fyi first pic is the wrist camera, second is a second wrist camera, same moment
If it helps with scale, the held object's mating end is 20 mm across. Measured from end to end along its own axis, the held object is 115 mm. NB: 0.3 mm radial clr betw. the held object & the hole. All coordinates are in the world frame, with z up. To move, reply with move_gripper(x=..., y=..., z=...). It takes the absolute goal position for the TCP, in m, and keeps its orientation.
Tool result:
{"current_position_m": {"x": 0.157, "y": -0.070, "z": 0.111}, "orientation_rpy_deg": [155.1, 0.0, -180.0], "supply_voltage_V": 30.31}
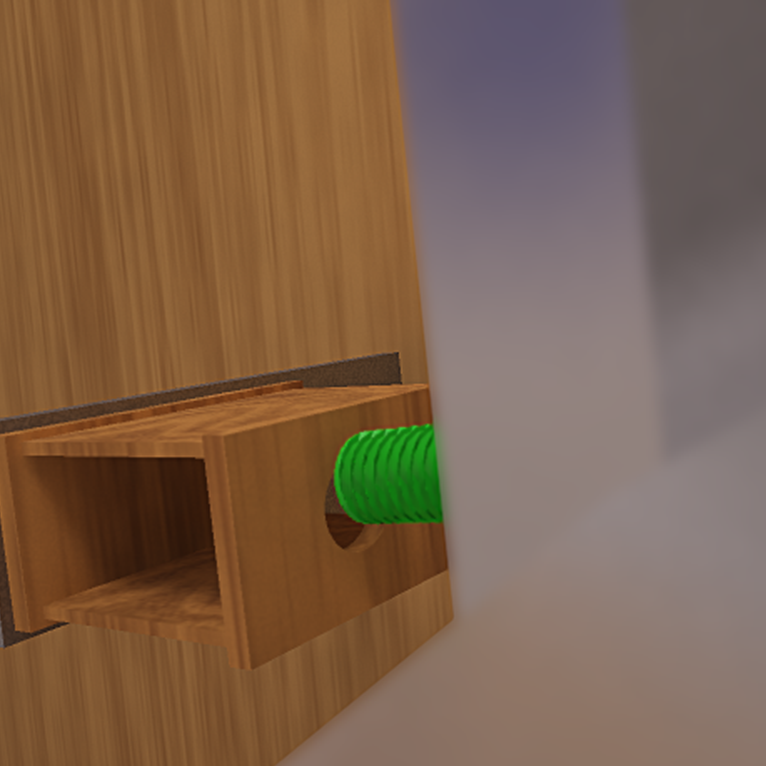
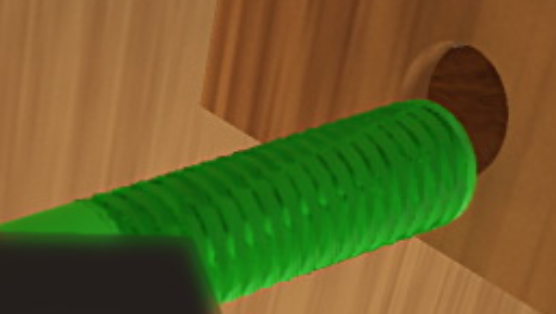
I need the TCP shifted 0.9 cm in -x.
move_gripper(x=0.148, y=-0.070, z=0.111)
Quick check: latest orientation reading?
[155.1, 0.0, -180.0]
